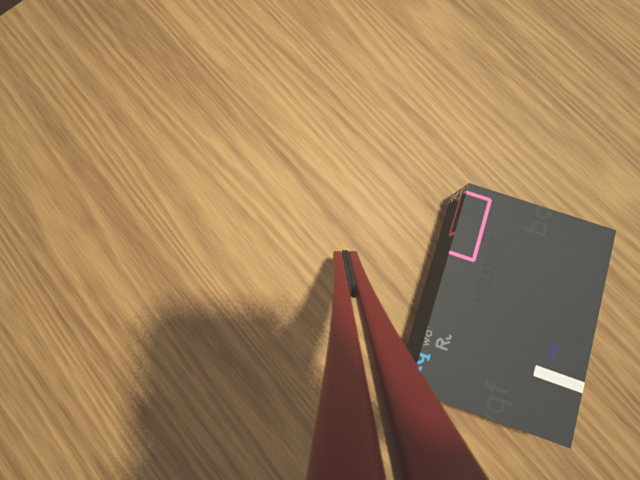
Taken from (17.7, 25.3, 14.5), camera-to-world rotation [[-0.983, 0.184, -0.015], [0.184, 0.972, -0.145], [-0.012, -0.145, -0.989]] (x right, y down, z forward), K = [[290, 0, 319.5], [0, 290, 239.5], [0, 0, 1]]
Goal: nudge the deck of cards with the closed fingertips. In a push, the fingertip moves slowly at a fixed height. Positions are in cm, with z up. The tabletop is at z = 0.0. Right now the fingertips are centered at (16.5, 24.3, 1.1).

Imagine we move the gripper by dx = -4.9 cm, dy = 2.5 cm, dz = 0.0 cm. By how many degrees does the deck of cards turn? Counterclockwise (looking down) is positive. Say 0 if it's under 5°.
0

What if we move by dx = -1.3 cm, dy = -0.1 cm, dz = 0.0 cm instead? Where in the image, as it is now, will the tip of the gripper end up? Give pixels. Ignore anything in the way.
(371, 248)

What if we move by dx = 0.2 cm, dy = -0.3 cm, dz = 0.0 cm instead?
(339, 249)
